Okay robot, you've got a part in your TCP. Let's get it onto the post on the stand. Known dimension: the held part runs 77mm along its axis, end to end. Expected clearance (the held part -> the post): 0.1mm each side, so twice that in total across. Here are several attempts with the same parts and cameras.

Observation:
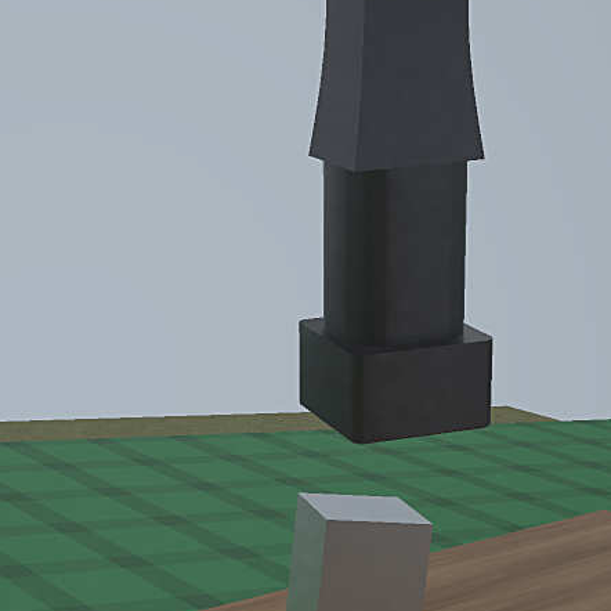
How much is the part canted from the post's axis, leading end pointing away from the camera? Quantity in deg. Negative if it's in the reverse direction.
9

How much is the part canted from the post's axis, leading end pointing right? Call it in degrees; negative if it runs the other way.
5

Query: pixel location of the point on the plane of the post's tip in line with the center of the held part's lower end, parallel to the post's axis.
(382, 507)

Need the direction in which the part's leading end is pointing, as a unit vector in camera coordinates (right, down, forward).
[0.05, 0.96, 0.29]

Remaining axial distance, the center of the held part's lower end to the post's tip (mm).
13.1 mm

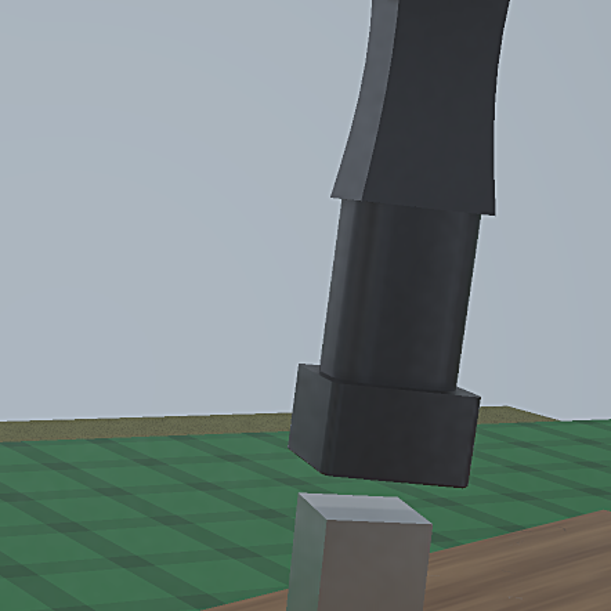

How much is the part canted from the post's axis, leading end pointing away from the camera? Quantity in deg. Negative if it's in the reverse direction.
-3

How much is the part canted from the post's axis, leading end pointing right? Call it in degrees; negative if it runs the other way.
-2

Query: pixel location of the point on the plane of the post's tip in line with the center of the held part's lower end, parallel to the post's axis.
(369, 512)

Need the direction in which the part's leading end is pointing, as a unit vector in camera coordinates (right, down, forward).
[-0.11, 0.99, 0.13]

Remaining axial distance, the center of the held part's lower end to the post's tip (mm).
6.3 mm

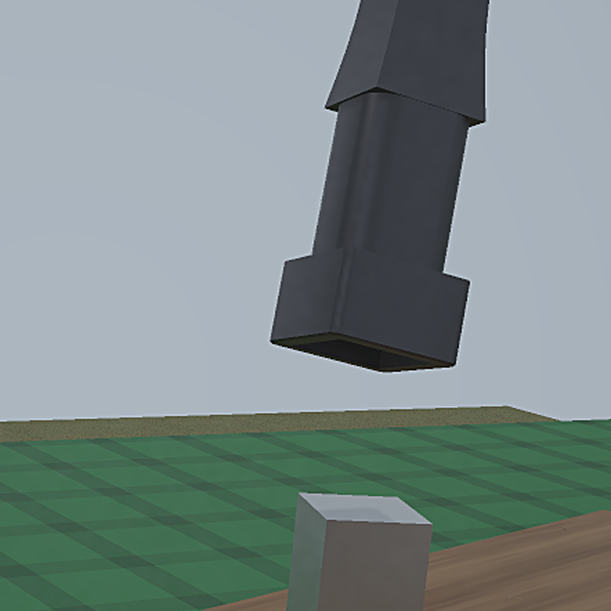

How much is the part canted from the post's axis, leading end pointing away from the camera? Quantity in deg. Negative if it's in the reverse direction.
-17

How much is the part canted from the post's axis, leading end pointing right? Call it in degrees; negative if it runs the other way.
-4

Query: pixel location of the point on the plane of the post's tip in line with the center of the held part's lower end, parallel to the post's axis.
(345, 491)

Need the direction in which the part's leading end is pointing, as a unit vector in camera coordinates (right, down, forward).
[-0.20, 0.97, -0.11]

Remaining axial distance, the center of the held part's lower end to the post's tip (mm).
20.0 mm

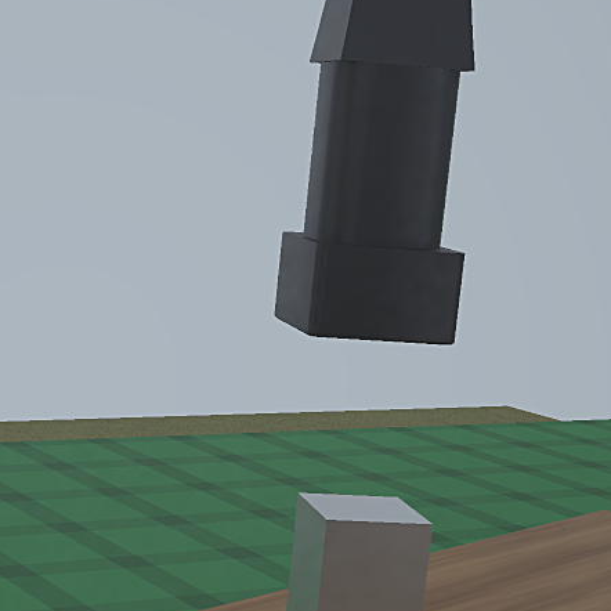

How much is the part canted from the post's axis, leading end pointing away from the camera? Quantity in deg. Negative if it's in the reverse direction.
0

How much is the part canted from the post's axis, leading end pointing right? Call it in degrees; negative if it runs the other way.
0

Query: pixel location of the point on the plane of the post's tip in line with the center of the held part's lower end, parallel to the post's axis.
(342, 503)

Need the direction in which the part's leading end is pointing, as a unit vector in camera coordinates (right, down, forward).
[-0.08, 0.98, 0.16]

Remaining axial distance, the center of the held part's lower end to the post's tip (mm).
24.4 mm

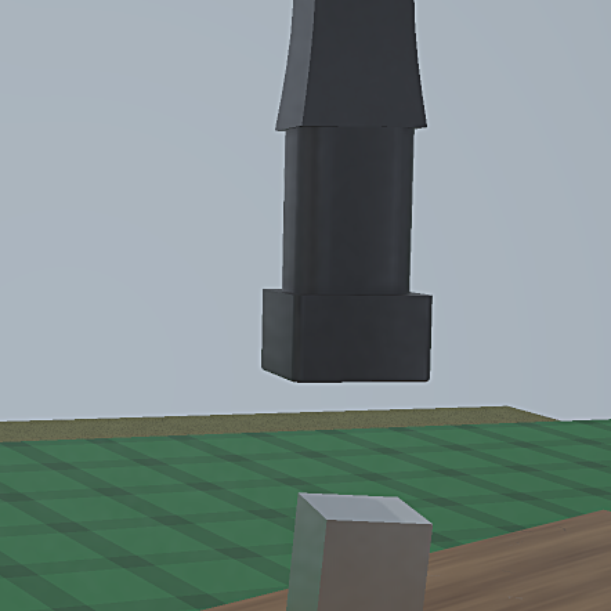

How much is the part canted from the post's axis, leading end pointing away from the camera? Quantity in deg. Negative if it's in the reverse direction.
-3

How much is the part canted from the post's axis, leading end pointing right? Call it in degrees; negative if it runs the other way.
4

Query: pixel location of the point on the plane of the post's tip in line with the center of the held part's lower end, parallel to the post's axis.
(331, 481)

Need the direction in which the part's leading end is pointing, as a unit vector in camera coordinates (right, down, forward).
[-0.01, 0.99, 0.10]

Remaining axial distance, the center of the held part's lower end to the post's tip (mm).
16.0 mm

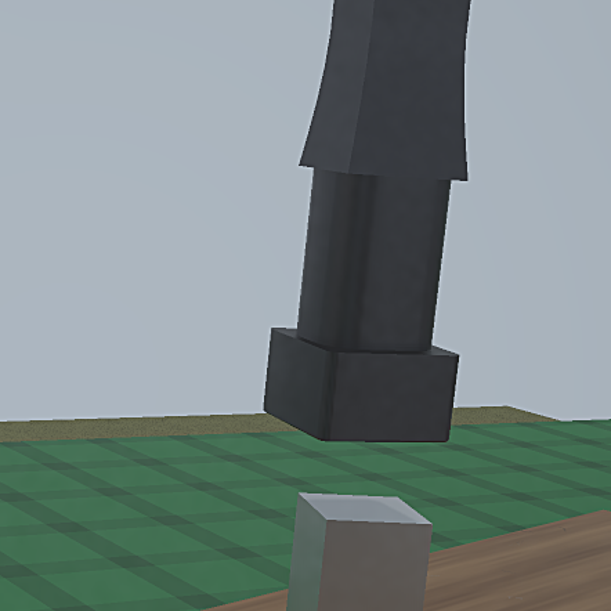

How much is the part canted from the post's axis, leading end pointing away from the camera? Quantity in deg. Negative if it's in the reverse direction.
1

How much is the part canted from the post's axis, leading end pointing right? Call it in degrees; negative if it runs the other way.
0

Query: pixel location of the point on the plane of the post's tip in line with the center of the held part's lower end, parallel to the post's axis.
(345, 496)

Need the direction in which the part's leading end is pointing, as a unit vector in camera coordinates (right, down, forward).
[-0.08, 0.98, 0.18]

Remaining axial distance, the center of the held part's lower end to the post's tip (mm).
10.2 mm
